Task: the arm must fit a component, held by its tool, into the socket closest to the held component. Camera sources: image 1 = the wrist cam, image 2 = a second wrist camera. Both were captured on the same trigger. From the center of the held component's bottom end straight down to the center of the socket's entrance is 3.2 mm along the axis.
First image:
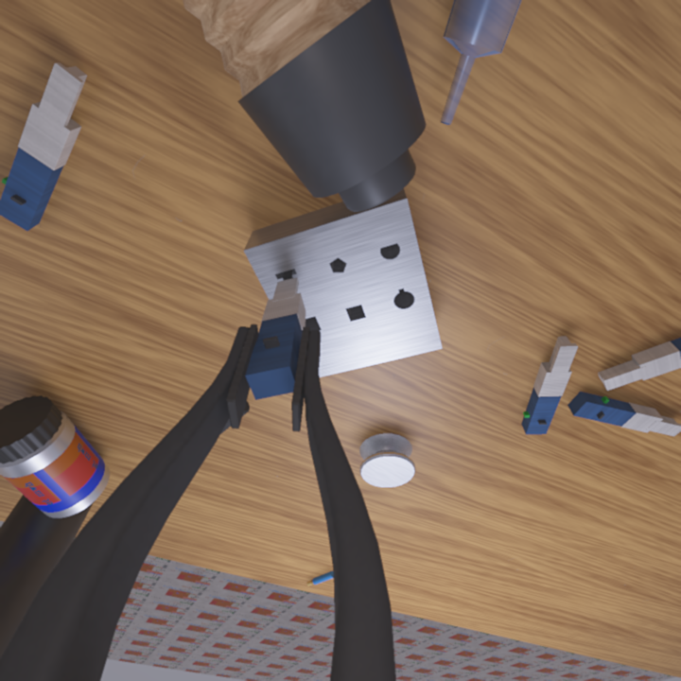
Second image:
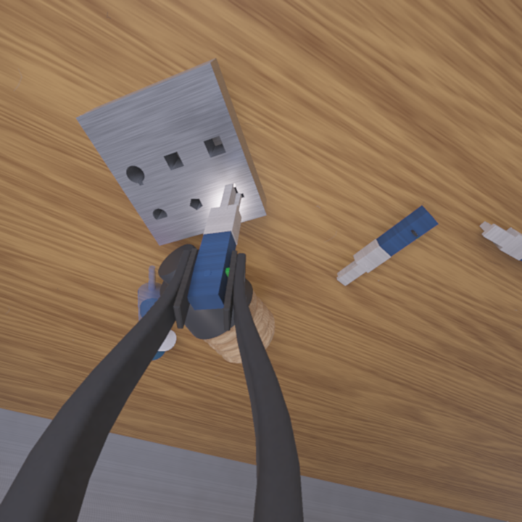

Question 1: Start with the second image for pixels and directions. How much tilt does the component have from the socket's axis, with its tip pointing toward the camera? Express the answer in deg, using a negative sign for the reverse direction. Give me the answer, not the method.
10
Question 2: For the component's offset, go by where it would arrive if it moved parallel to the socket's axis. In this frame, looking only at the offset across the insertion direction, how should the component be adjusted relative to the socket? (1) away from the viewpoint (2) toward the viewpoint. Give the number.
1
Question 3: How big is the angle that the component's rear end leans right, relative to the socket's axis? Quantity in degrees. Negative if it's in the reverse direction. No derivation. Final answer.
-1
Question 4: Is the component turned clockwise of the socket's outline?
Yes.
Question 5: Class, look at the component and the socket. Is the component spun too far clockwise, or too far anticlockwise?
clockwise
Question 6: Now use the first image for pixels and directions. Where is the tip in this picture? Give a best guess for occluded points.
(290, 288)
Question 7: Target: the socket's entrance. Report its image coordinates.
(288, 280)
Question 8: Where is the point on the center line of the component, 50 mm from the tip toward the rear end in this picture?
(279, 344)
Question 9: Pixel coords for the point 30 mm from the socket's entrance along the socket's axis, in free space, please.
(279, 319)
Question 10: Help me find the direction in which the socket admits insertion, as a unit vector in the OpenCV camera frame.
[0.02, -0.62, 0.78]
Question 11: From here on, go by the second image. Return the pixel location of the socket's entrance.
(233, 192)
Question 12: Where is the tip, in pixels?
(231, 190)
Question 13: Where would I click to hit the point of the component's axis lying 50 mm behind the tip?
(215, 258)
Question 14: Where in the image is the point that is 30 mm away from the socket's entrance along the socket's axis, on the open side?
(228, 220)
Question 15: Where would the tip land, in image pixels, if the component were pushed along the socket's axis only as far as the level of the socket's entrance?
(232, 188)
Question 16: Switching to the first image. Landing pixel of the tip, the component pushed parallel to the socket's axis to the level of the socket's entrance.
(291, 285)
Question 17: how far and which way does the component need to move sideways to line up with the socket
1.5 mm left
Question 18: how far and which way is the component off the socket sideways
1.5 mm right
